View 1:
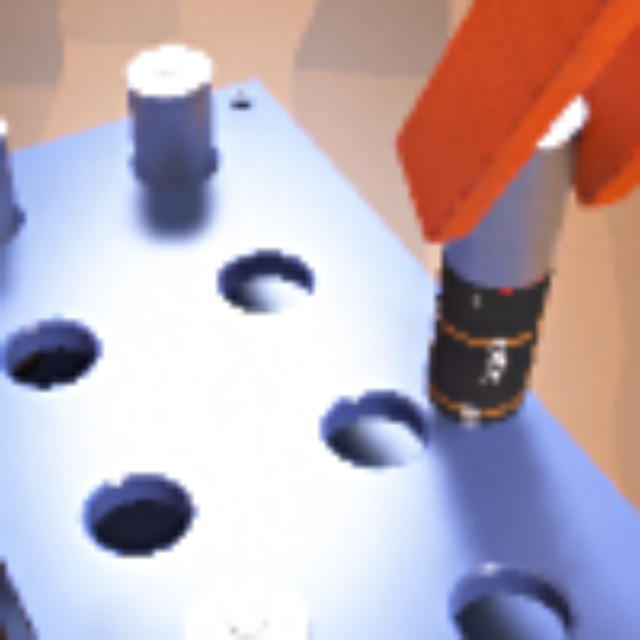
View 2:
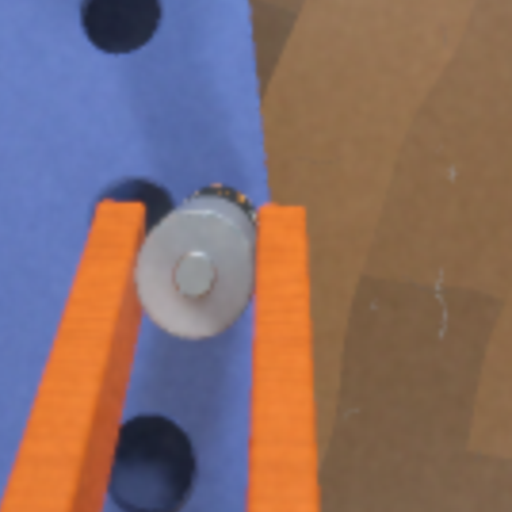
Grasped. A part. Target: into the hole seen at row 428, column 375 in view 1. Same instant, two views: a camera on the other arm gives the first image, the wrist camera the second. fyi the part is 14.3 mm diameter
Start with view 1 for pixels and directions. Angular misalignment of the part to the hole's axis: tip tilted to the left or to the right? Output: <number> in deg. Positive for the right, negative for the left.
-2
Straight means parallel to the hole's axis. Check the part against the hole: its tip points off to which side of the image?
Left
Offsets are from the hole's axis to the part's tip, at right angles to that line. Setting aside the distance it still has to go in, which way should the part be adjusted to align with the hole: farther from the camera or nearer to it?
Nearer
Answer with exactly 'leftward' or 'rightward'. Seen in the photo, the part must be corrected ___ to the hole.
leftward
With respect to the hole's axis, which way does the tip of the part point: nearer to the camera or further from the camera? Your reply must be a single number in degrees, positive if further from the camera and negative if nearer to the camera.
4
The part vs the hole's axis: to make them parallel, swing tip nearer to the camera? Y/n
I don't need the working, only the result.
yes
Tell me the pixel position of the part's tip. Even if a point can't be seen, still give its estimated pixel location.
(474, 389)
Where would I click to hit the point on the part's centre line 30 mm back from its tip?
(502, 232)
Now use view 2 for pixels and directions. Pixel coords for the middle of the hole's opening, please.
(132, 224)
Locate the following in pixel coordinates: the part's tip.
(217, 229)
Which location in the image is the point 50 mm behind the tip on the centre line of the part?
(195, 273)
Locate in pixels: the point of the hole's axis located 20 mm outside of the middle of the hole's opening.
(113, 226)
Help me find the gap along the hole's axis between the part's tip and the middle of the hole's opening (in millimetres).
3.4 mm
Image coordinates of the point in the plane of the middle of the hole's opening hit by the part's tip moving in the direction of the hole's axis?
(218, 229)
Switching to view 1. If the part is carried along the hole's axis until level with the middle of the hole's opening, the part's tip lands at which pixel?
(472, 406)
